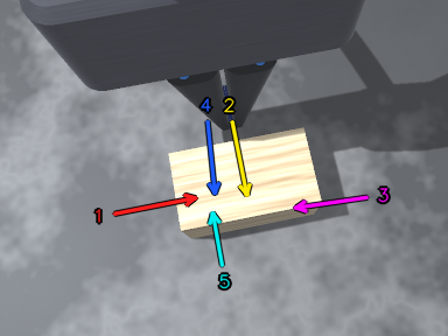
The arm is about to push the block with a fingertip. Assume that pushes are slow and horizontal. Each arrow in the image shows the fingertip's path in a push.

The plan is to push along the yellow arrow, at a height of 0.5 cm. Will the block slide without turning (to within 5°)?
Yes
